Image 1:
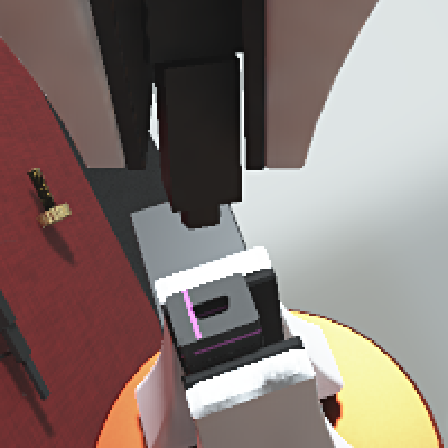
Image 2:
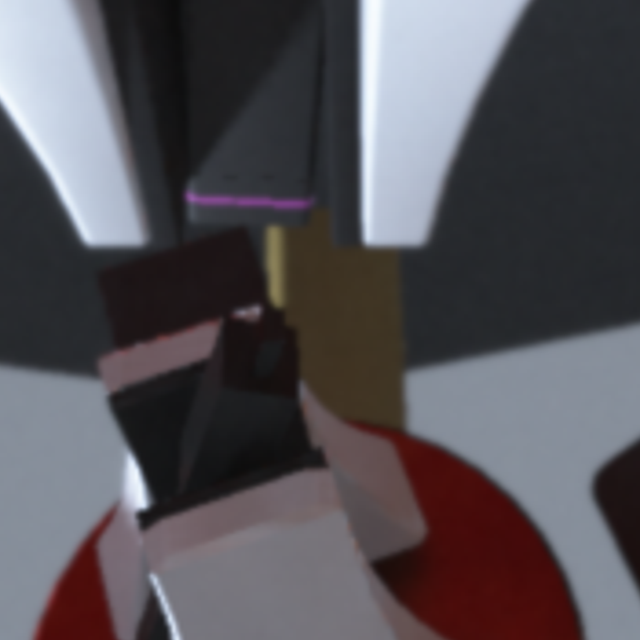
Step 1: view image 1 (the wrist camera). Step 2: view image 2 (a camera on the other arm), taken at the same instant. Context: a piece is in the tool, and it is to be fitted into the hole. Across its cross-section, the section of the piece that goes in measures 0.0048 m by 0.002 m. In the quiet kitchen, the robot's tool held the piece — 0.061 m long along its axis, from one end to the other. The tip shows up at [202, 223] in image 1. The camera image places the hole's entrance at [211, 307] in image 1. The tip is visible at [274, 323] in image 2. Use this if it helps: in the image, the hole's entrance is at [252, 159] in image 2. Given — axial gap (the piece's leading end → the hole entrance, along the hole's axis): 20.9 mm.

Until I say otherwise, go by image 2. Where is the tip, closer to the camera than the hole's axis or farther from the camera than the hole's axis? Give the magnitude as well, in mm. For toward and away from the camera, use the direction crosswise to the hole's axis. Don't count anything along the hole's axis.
closer, 1.5 mm
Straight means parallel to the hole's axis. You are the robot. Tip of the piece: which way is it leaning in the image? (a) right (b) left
a
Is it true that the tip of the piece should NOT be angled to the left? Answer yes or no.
no
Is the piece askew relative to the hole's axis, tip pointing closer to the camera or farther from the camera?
farther
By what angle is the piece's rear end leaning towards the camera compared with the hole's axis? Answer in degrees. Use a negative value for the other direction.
10.7
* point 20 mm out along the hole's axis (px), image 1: [186, 217]
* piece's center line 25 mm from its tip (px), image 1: [194, 31]
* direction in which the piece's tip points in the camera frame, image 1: [-0.01, 0.86, 0.50]
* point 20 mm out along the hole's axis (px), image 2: [248, 301]
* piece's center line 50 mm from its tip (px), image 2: [160, 614]
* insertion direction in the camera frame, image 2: [0.08, -0.58, -0.81]
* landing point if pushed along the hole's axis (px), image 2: [283, 178]
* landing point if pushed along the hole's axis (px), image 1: [226, 317]
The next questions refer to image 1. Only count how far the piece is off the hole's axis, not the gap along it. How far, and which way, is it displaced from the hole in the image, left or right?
1.7 mm right
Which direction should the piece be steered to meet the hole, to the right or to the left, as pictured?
It should be steered to the left.
